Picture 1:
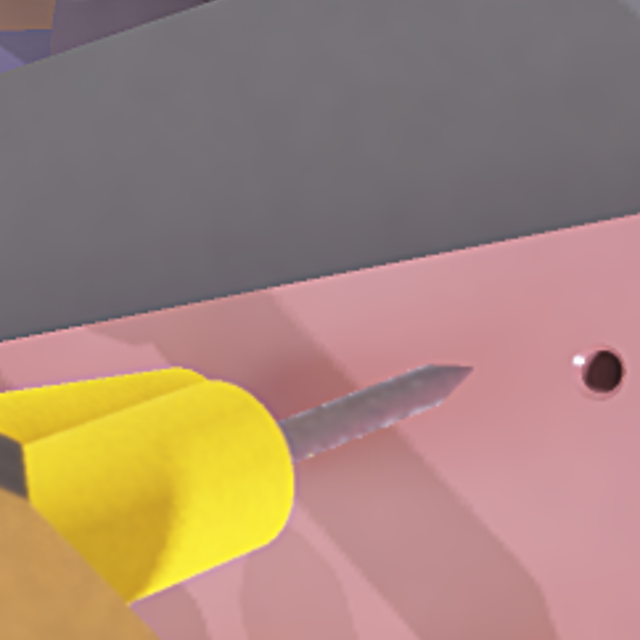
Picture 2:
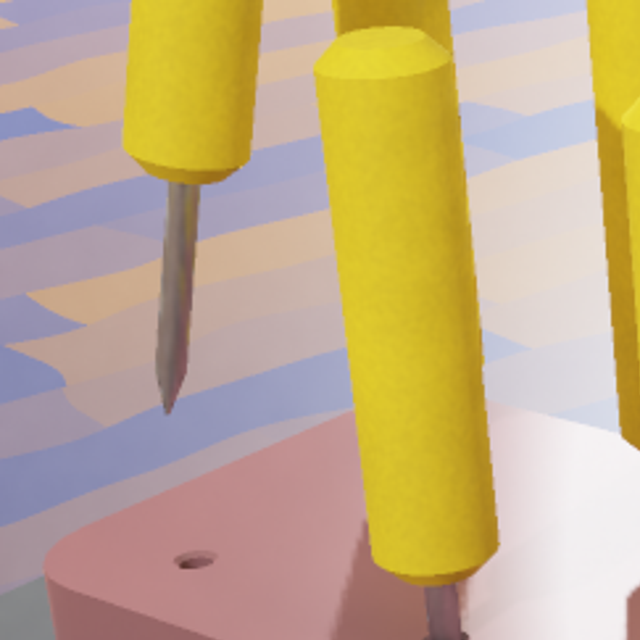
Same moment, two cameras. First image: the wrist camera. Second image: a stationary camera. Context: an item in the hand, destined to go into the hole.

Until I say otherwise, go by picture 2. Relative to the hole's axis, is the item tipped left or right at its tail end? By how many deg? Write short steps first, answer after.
Tip at (167, 414)
30 mm back along its center line: (189, 111)
If it were straight, that would be at (121, 109)
The difference has a component of 66.8 px right
At about 11.11 px/mm, that's 66.8 / 11.11 = 6.0 mm
Its tail end leans asin(6.0 / 30) = 12° that way, so its tip points left
=> 12° right

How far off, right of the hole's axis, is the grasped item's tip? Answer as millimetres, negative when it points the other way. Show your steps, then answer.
Tip at (167, 414), hole at (195, 559)
Gap along the axis ≈ 16.5 mm
Pushed straight in, it lands at (191, 569)
Its miss has a component of 6.0 px left
Scale that way ≈ 10.32 px/mm
Offset = 6.0 / 10.32 = 0.6 mm
=> -0.6

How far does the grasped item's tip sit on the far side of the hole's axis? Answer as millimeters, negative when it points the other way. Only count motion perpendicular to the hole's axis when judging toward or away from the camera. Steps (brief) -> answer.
Picture 2: tip at (167, 414), hole at (195, 559)
Picture 1: tip at (470, 369), hole at (598, 372)
Let g be the gap along the axis, d the offset away from picture 2's camera, and s the offset to the right in picture 2
s ≈ -0.6 mm
In picture 2 it looks 14.2 mm out along the axis: 0.92 g + 0.39 d = 14.2
In picture 1 it looks 8.6 mm out along the axis: 0.45 g - 0.67 d + 0.59 s = 8.6
Solving: g = 16.4 mm, d = -2.3 mm
=> -2.3
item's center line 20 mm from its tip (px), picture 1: (289, 441)
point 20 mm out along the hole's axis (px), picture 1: (467, 397)
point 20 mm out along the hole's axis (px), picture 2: (167, 370)
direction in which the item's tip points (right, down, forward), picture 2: [-0.16, 0.90, 0.41]
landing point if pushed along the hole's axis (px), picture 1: (577, 350)
